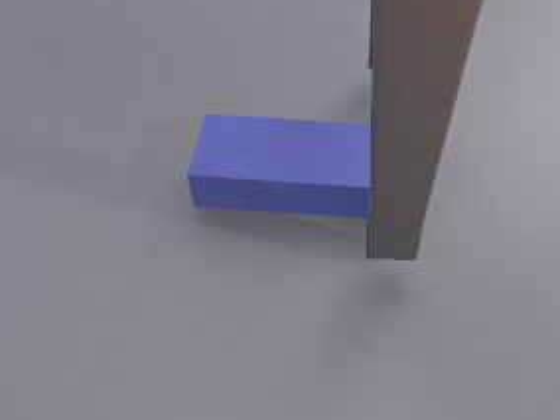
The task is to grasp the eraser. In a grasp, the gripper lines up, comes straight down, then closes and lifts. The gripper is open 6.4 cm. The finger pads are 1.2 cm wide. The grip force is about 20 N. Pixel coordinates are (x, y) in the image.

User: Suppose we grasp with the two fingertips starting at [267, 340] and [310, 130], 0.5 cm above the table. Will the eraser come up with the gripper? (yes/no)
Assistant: yes
